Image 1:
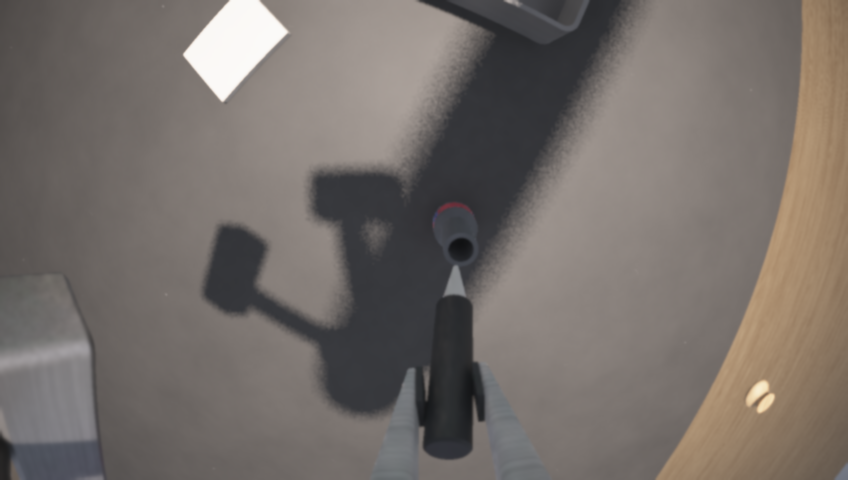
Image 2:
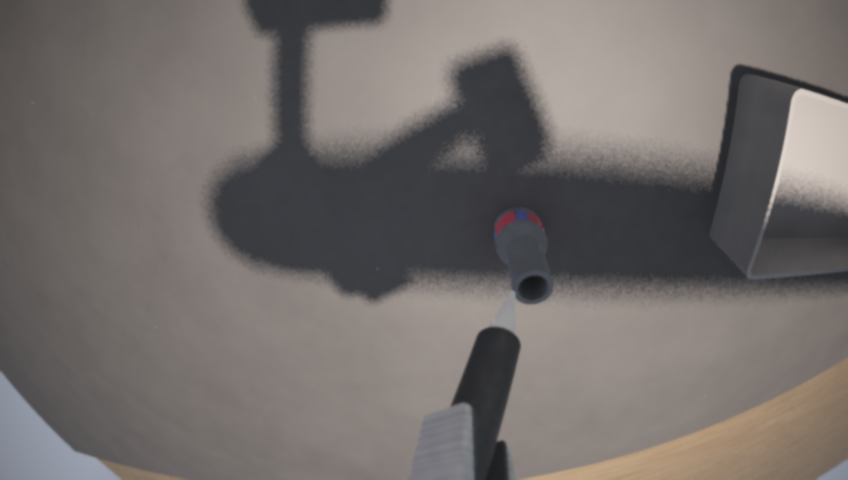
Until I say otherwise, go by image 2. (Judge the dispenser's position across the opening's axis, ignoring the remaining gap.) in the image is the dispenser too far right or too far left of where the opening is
too far left

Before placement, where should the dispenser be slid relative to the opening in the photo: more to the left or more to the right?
It should be slid more to the right.

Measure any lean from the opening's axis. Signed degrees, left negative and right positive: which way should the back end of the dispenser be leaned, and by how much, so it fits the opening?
+15°

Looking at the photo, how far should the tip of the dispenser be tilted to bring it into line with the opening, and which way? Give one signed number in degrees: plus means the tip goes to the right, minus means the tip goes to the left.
-15°

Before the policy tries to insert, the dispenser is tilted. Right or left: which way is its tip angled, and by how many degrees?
Right, 15 degrees
